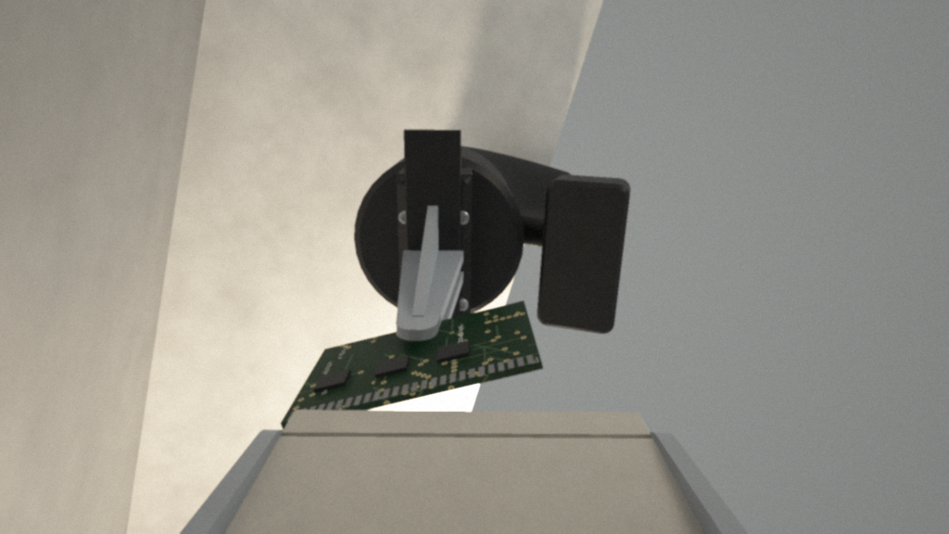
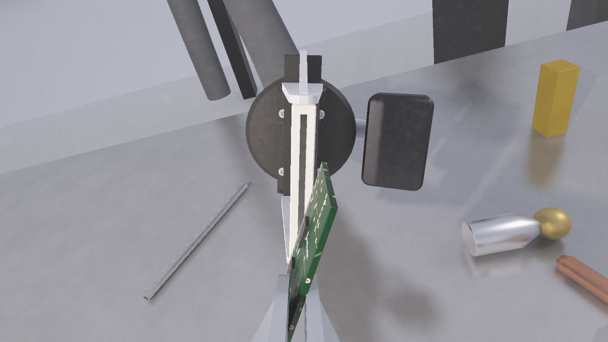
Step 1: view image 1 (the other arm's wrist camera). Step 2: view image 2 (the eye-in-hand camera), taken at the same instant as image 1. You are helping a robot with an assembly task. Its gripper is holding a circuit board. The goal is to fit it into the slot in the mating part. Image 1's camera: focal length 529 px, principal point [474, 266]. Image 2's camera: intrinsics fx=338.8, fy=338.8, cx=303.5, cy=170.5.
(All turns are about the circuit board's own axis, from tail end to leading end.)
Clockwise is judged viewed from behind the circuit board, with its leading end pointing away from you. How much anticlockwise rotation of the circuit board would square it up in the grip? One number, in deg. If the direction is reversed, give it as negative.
15
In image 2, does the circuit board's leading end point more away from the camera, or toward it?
away
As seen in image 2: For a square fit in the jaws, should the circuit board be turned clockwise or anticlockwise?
anticlockwise
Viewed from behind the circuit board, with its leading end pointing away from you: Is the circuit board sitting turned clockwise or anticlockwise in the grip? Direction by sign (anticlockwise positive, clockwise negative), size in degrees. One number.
-15
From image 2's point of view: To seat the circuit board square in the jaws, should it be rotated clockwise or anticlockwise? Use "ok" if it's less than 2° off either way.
anticlockwise
